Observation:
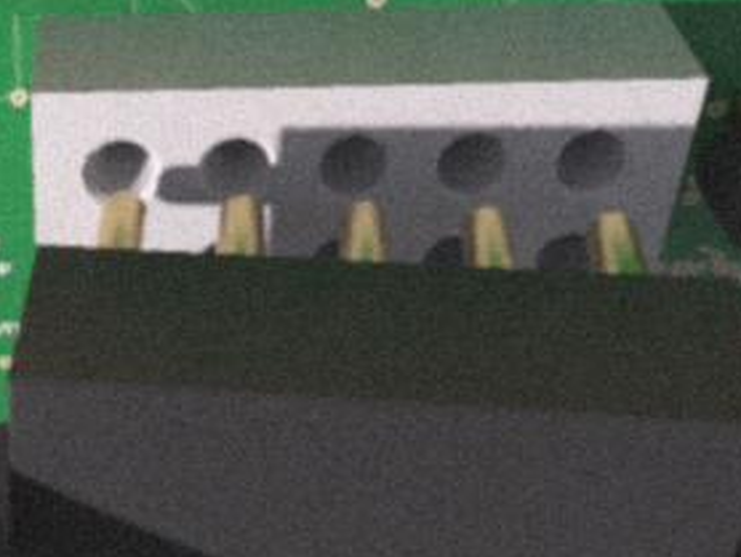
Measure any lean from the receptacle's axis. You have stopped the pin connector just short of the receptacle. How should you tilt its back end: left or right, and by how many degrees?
Right, 5.4°
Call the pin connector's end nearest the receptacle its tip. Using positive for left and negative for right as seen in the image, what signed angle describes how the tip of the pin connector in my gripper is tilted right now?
-5.4°
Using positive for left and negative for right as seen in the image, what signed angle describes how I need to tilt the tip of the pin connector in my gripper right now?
5.4°
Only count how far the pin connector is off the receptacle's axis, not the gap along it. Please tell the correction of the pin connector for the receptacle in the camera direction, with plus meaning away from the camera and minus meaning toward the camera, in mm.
-1 mm
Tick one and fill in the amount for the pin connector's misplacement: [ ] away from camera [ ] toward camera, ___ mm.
Away from camera, 1 mm
